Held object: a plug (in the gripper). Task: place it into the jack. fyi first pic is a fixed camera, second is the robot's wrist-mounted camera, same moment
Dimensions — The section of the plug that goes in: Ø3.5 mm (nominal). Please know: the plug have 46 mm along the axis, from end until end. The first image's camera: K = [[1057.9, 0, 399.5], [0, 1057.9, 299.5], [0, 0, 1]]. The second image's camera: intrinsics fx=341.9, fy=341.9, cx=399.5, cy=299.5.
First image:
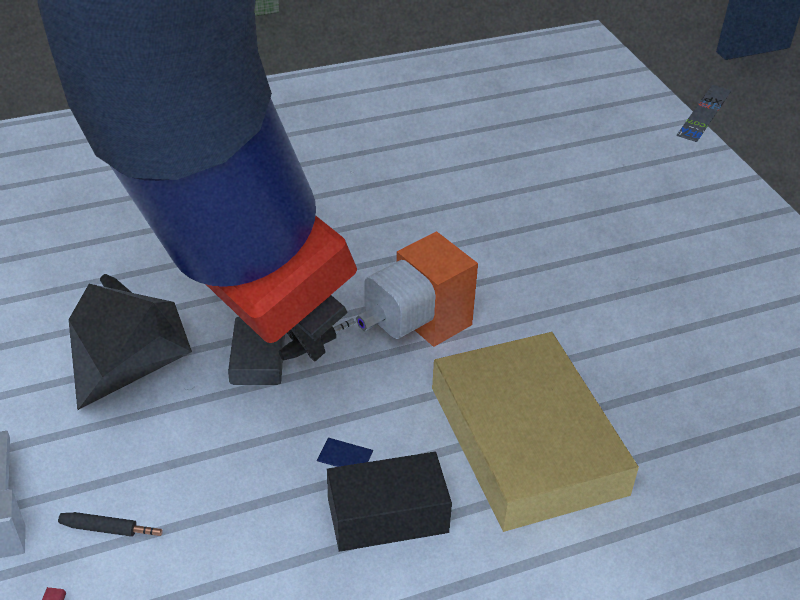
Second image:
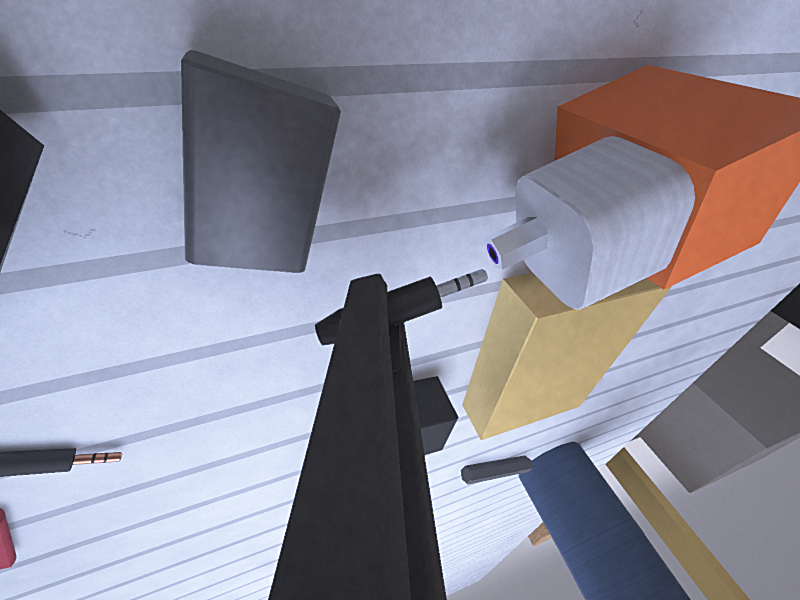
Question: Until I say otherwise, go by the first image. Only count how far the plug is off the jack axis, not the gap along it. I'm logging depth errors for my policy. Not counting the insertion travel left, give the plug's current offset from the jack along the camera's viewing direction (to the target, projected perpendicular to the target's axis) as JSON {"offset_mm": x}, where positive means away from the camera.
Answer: {"offset_mm": -4.3}
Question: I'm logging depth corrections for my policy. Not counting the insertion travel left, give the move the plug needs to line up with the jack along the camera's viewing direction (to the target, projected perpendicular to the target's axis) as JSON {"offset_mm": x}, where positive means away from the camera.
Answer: {"offset_mm": 4.3}
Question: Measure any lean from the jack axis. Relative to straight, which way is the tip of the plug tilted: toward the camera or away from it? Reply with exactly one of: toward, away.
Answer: toward
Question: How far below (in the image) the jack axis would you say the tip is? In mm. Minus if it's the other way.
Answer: -3.1
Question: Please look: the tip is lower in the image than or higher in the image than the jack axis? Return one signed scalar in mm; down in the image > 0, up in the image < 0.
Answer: -3.1
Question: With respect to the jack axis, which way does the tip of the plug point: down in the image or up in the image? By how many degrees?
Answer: Down, 2 deg
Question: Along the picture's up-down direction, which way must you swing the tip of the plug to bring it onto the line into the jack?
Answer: Upward
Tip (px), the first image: (354, 320)
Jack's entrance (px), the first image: (361, 323)
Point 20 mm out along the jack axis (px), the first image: (332, 338)
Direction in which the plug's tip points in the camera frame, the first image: [0.83, -0.40, 0.39]
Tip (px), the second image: (485, 274)
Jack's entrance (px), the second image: (492, 253)
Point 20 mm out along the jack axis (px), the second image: (426, 285)
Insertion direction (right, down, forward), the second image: [0.90, -0.43, 0.03]
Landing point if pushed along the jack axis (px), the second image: (503, 266)
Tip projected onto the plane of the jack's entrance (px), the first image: (361, 316)
